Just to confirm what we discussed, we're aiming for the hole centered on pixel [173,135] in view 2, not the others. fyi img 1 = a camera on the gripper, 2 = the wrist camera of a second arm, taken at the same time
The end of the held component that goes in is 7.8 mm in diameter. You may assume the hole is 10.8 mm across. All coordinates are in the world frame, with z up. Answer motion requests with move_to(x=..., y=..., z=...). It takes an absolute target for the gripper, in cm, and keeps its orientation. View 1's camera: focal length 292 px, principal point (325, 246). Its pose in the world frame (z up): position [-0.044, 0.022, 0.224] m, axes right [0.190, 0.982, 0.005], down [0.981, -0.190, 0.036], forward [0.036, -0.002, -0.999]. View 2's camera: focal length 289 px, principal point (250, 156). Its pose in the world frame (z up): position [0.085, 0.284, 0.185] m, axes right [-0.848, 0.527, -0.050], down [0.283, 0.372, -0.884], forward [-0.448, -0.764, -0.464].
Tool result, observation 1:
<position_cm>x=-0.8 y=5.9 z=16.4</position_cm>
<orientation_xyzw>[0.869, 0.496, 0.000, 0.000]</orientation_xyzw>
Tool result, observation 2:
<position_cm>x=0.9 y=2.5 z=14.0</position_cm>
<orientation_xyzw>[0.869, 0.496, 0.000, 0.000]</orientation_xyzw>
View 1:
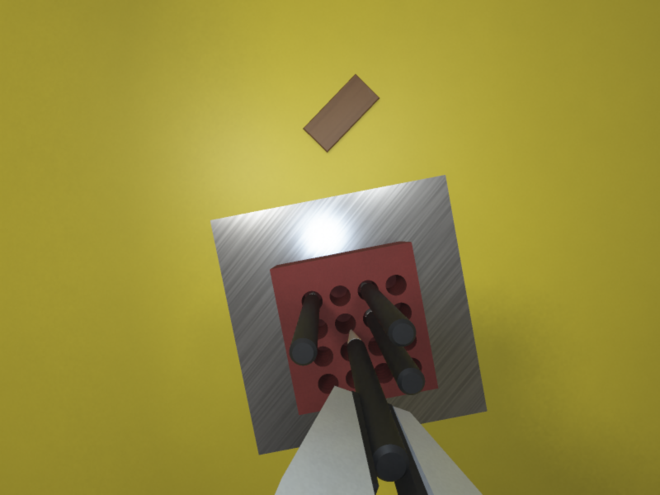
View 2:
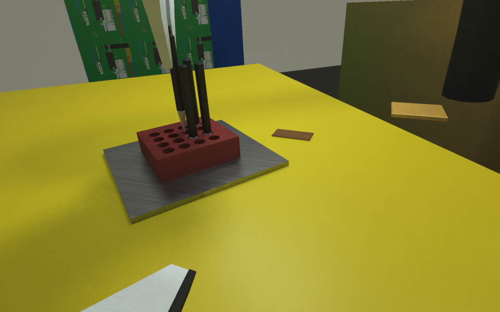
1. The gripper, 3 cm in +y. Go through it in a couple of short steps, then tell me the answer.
Now at x=0.9 y=2.5 z=14.0
Move by x=0.0 y=3.0 z=0.0
x: 0.9 + 0.0 = 0.9
y: 2.5 + 3.0 = 5.5
z: 14.0 + 0.0 = 14.0
So: move_to(x=0.9, y=5.5, z=14.0)
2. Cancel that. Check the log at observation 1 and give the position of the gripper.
x=-0.8 y=5.9 z=16.4
